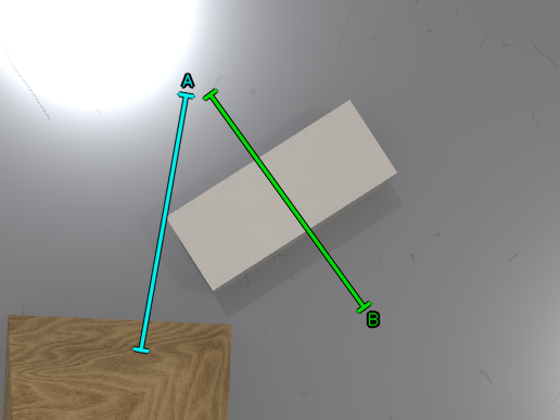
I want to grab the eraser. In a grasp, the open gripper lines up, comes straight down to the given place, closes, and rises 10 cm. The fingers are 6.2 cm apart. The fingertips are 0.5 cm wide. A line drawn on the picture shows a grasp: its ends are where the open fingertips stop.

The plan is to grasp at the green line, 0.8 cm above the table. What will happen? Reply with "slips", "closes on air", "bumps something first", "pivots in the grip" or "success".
success
